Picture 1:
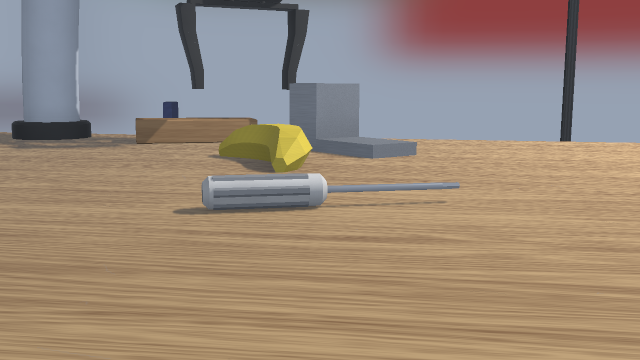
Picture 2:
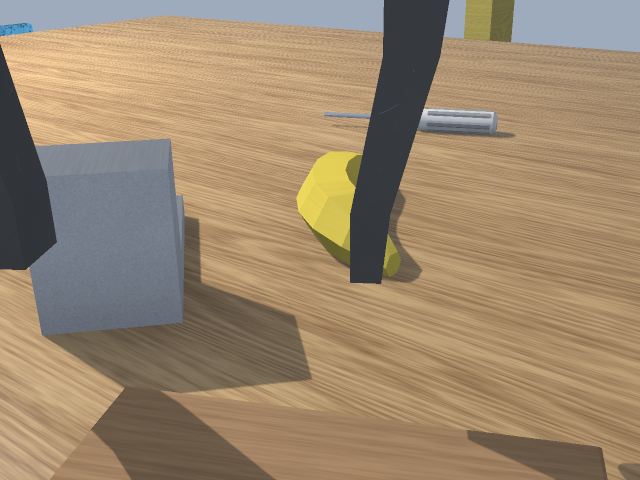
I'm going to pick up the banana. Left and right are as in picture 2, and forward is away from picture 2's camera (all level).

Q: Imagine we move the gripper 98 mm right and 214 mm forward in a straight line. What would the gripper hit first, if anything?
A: The stepped solid steel block
